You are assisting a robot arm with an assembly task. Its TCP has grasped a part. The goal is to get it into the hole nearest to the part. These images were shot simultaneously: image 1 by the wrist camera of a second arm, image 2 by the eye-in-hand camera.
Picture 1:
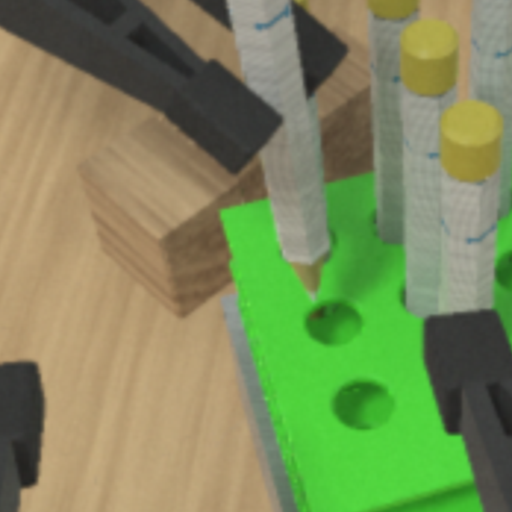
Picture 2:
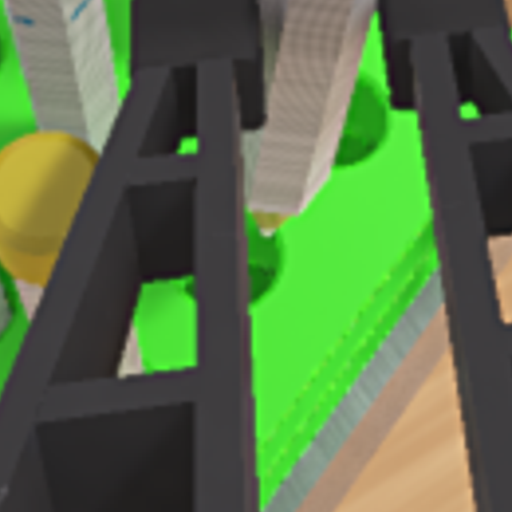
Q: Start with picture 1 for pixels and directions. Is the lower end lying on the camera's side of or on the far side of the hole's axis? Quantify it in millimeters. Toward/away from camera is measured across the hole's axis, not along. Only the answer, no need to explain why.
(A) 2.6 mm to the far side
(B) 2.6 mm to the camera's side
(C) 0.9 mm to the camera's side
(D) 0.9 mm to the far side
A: B
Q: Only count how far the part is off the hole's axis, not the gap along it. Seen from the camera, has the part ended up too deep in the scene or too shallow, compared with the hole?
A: Too shallow
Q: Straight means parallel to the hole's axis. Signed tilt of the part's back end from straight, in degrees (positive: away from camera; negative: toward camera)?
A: -3°
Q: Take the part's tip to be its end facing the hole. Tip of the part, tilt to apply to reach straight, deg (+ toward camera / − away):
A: 3°
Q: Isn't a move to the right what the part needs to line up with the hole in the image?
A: Yes
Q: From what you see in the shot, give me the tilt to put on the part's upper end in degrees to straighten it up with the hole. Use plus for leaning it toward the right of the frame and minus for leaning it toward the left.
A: 2°
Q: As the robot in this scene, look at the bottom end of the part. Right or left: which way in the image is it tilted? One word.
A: right
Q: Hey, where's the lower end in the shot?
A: (314, 299)
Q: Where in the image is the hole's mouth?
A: (334, 319)
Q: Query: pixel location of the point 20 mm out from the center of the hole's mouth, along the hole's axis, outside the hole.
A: (328, 255)
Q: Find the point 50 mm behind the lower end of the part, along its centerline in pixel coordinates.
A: (281, 125)
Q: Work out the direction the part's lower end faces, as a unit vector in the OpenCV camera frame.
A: [0.06, 0.61, 0.79]
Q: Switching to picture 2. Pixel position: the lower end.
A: (266, 232)
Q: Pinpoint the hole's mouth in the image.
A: (226, 257)
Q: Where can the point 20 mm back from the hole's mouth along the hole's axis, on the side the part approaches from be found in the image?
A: (223, 195)
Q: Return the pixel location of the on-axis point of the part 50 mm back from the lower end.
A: (308, 36)
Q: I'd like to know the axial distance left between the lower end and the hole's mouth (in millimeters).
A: 10.6 mm
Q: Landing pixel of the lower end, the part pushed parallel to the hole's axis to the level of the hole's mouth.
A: (265, 263)
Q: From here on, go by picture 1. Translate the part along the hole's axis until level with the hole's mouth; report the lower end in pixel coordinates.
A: (318, 332)
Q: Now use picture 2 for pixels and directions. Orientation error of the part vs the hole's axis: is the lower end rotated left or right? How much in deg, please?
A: Left, 4 degrees
